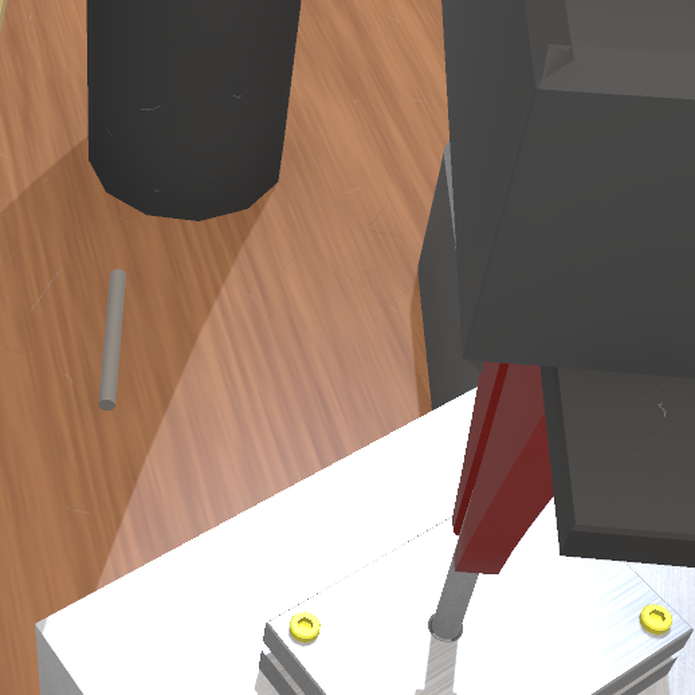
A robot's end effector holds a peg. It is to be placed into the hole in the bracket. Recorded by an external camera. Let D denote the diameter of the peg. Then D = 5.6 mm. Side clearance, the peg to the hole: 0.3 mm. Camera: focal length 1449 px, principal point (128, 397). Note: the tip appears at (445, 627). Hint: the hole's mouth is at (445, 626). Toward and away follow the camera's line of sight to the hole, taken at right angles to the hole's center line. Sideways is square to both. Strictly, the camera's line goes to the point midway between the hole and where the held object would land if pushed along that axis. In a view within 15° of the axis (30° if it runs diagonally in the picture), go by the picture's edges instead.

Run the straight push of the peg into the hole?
Yes. It's lined up and straight, so push it straight in.
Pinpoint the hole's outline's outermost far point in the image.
(449, 614)
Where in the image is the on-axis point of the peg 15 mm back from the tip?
(459, 586)
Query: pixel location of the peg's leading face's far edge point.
(449, 616)
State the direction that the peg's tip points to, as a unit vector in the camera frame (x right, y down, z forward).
[0.00, 0.65, 0.76]
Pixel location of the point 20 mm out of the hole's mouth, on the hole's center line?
(464, 571)
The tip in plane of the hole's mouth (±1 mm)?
yes
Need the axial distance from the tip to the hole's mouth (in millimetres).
0.2 mm
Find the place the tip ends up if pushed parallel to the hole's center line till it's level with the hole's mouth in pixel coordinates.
(445, 627)
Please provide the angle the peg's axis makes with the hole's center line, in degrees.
0.4°
